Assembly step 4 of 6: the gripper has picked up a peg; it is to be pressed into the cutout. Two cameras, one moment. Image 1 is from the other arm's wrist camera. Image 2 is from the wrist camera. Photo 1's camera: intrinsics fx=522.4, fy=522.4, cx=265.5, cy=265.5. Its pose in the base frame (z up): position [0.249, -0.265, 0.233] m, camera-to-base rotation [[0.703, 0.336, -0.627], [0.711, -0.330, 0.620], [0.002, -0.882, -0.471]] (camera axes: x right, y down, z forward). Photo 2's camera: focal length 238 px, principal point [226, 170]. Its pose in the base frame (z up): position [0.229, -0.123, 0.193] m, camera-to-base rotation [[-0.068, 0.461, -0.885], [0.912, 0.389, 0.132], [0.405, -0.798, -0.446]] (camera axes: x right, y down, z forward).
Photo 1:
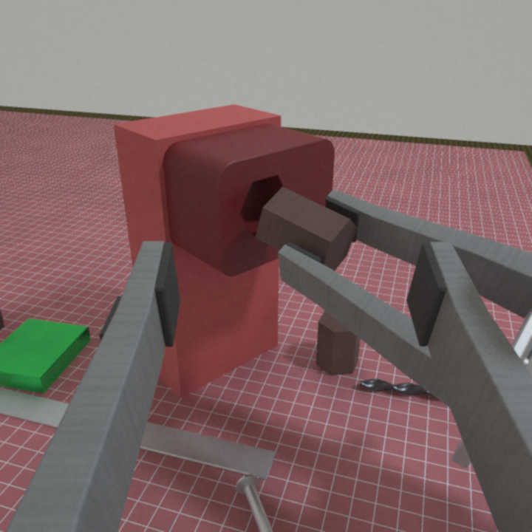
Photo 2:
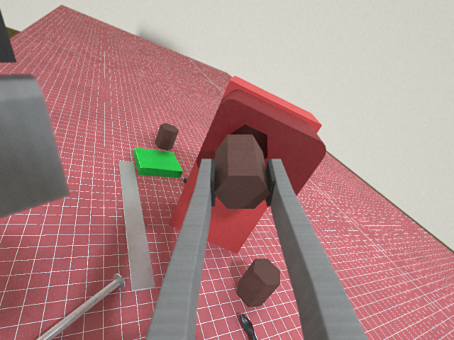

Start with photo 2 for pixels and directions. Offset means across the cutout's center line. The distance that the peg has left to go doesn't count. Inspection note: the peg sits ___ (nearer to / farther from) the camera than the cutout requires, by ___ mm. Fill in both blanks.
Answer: Nearer to, 0.9 mm

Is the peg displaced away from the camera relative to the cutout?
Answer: No

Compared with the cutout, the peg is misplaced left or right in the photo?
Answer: Left

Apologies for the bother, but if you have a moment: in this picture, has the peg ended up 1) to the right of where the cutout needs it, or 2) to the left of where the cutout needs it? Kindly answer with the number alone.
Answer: 2

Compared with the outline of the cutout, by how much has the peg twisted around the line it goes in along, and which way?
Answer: Anticlockwise, 23°.

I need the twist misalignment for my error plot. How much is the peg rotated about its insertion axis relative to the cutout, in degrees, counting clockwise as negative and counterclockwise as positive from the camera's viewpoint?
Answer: 23°

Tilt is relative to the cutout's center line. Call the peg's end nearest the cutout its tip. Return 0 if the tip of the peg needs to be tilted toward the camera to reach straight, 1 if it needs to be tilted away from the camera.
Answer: 1

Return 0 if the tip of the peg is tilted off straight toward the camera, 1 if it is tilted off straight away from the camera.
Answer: 0

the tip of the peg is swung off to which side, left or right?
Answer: left

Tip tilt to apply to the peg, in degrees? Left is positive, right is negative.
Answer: -9°
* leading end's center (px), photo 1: [274, 216]
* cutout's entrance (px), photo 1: [265, 205]
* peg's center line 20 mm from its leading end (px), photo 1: [309, 234]
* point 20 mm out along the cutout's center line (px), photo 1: [293, 217]
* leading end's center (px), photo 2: [239, 151]
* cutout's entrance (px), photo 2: [246, 147]
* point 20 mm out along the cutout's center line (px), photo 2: [245, 159]
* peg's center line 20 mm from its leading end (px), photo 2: [240, 173]
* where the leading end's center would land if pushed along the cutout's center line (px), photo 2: [240, 145]
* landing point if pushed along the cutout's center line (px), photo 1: [258, 209]

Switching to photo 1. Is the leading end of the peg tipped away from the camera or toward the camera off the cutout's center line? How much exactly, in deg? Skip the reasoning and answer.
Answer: 18° toward

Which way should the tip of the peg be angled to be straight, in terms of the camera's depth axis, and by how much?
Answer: Away from the camera, 18°
